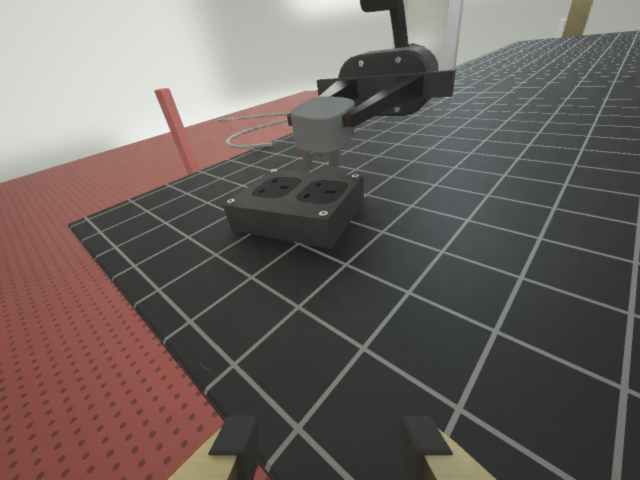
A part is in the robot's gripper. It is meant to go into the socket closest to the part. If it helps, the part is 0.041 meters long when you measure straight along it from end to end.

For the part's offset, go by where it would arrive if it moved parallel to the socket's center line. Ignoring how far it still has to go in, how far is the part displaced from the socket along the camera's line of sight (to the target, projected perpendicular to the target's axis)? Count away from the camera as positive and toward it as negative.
-14 mm
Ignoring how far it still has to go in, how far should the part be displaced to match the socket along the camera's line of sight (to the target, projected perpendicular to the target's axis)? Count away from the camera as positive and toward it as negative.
+14 mm
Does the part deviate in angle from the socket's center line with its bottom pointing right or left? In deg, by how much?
Left, 3°
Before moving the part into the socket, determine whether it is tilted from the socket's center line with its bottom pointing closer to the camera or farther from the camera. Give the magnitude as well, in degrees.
Farther, 7°
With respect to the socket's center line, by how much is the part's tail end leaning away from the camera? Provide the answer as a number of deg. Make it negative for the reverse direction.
-7
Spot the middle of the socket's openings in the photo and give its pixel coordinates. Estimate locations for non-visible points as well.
x=322, y=191
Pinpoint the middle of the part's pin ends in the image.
x=326, y=163
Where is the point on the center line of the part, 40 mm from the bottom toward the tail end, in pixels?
x=323, y=108
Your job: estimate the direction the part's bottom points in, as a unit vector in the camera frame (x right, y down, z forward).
[0.07, 0.74, 0.66]
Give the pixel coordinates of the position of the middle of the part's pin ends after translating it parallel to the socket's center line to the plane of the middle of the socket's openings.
x=330, y=197
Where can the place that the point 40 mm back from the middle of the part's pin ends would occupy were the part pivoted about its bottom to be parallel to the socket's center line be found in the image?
x=319, y=106
